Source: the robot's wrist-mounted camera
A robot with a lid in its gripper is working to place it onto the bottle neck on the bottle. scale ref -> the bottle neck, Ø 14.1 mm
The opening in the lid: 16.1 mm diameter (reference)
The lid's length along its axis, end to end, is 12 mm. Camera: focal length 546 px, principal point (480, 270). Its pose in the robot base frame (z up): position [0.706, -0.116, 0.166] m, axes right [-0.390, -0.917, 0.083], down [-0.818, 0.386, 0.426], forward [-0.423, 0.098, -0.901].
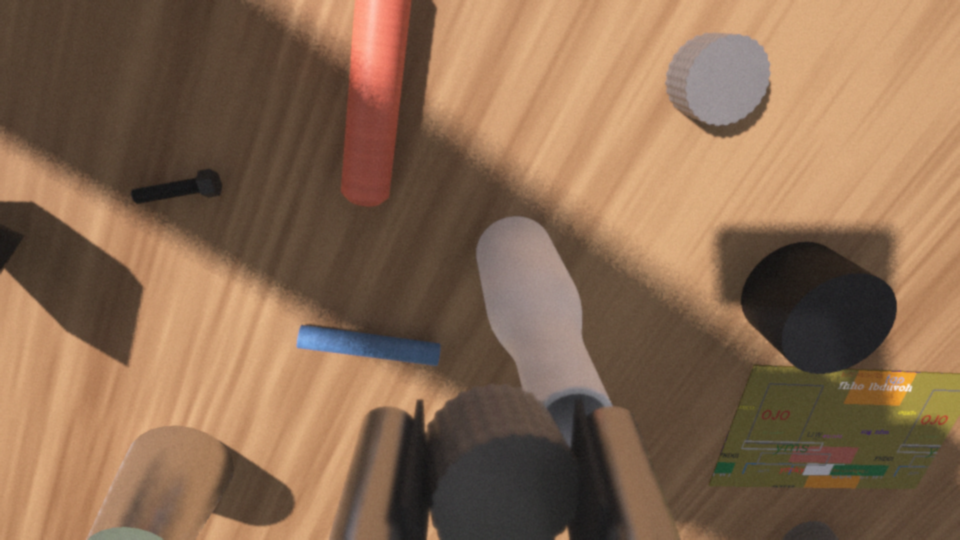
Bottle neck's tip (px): (573, 421)
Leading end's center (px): (488, 443)
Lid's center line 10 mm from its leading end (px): (505, 489)
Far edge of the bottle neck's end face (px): (579, 451)
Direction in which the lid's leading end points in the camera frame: [-0.20, -0.32, 0.93]
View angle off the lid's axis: 38°
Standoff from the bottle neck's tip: 8 mm
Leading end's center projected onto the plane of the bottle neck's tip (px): (484, 410)
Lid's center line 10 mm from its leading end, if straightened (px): (496, 496)
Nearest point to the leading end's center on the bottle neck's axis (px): (585, 454)
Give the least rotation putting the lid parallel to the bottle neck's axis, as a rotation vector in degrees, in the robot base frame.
[-9, -3, 0]
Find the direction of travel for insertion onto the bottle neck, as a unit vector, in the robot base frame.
[0.00, 0.00, -1.00]
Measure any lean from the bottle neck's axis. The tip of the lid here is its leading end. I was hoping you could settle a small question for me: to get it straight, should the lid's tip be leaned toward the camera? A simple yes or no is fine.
Yes
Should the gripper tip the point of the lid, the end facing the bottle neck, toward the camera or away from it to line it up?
Toward the camera
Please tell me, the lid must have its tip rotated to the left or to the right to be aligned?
To the right.
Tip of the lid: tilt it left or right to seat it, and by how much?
Right by 8°
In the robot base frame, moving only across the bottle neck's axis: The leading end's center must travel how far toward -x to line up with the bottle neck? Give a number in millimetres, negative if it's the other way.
+9
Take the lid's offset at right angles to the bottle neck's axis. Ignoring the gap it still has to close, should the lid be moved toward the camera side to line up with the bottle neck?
No
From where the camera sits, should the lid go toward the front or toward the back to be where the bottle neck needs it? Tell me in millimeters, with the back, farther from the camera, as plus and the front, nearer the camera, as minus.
+7 mm
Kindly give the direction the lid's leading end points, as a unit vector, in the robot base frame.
[-0.05, 0.16, -0.99]
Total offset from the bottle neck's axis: 16 mm
